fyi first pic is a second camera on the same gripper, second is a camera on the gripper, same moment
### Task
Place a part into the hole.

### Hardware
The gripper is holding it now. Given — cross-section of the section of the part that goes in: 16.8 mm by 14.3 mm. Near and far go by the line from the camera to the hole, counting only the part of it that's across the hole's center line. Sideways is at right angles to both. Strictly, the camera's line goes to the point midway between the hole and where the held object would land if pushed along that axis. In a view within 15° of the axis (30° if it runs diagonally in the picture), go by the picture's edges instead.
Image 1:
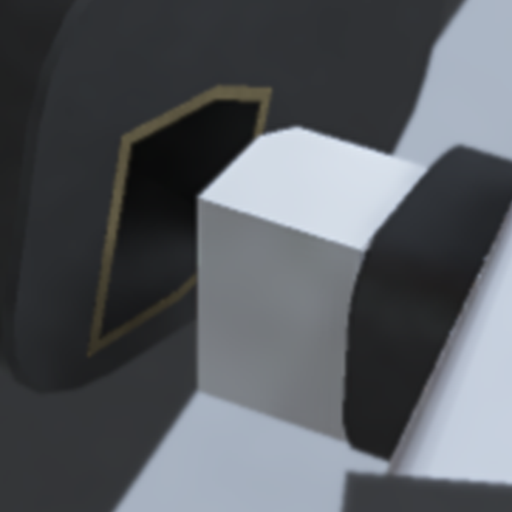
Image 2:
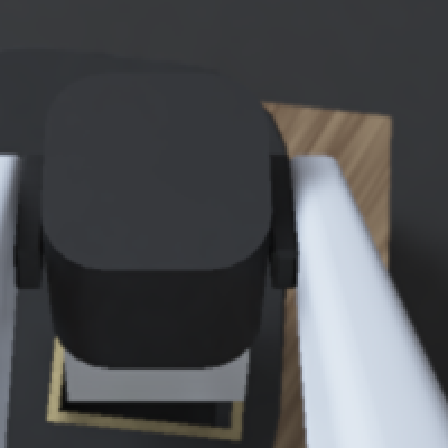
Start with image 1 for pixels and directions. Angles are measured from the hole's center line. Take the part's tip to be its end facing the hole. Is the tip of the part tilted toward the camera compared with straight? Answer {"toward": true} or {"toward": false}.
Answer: {"toward": true}
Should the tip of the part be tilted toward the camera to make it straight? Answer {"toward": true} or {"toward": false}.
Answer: {"toward": false}
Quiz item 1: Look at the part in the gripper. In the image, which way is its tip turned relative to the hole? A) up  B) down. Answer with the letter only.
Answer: B
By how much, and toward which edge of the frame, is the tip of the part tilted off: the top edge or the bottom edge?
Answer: 13° toward the bottom edge
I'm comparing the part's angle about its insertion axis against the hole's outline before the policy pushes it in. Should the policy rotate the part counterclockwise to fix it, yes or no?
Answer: No.
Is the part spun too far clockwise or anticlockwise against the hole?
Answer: anticlockwise
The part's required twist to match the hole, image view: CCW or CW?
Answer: CW
